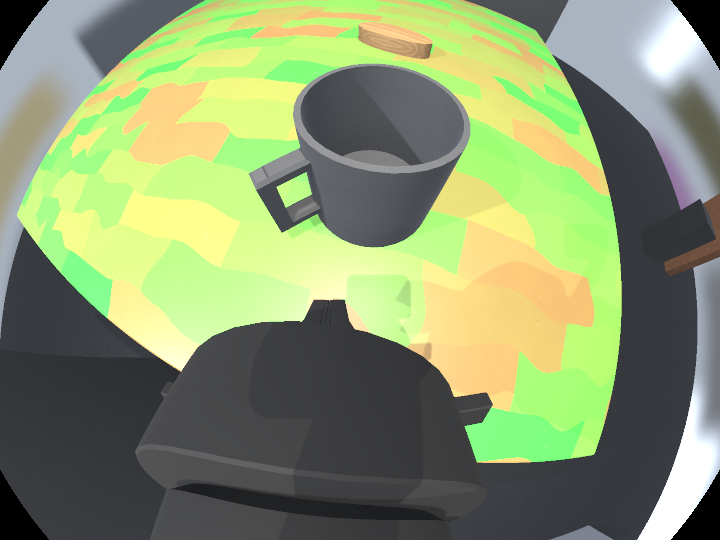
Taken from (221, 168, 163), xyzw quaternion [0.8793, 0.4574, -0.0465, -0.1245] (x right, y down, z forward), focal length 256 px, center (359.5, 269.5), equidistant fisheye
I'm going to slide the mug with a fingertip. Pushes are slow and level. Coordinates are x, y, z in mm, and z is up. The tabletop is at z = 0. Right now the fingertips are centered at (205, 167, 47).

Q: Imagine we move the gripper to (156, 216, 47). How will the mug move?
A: It slides along with almost no turn.

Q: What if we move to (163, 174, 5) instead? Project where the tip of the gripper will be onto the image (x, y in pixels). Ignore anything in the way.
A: (307, 257)

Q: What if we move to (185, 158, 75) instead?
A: (272, 268)

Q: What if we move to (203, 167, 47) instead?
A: (326, 306)

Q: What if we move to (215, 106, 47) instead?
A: (238, 395)

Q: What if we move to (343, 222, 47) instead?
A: (549, 437)

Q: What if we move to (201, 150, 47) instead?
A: (293, 323)

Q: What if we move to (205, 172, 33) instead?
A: (340, 307)
